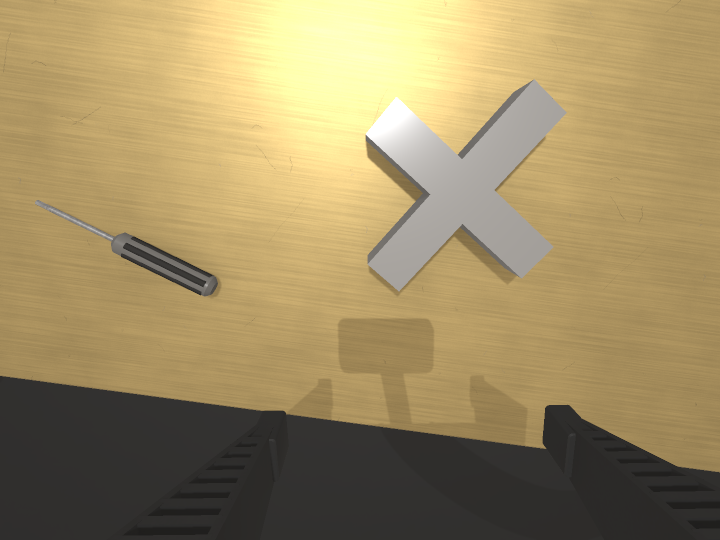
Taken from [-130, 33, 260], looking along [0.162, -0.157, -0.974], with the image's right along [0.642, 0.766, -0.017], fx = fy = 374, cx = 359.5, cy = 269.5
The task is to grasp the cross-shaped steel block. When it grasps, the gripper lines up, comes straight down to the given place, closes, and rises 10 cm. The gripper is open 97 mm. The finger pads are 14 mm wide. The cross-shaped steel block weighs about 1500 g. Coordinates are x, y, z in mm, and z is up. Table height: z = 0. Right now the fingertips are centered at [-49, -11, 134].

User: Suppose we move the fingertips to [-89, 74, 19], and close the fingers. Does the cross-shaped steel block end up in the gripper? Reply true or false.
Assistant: true

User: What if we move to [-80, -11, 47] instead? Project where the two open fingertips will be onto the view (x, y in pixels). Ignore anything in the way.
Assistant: [281, 299] and [444, 295]

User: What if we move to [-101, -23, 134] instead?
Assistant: [166, 350] and [432, 344]
